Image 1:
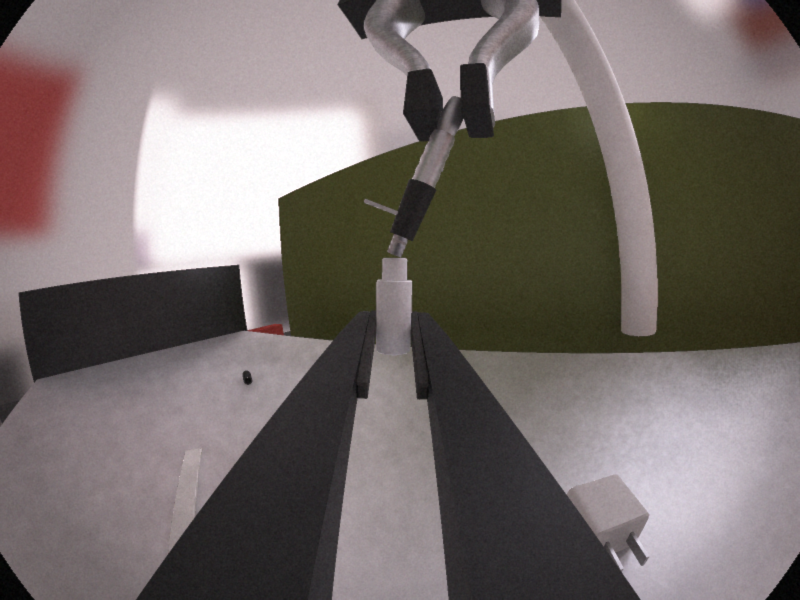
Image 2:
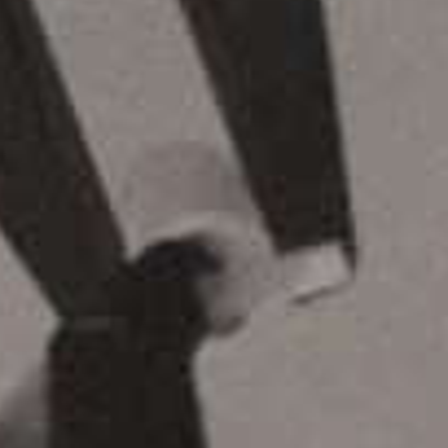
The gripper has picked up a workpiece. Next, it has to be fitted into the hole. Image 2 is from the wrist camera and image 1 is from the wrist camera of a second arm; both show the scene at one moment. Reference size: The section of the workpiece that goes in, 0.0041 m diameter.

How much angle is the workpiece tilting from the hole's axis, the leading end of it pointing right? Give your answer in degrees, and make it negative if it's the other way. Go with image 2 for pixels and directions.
20.9
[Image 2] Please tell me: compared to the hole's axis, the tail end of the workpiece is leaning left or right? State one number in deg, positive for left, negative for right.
20.9
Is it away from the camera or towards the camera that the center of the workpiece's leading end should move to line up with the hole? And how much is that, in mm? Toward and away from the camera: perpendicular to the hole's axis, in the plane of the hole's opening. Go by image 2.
3.9 mm away
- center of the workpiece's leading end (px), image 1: (394, 254)
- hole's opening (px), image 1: (394, 258)
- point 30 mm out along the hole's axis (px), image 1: (397, 156)
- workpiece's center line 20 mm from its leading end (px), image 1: (422, 186)
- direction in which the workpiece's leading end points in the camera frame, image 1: [-0.38, 0.91, 0.18]
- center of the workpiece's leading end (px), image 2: (201, 259)
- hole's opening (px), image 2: (216, 309)
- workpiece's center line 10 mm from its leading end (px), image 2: (157, 311)
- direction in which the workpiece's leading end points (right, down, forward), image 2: [0.36, -0.39, 0.85]
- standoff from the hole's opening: 0.8 mm
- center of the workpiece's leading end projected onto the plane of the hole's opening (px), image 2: (200, 255)
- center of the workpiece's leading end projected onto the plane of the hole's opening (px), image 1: (394, 257)
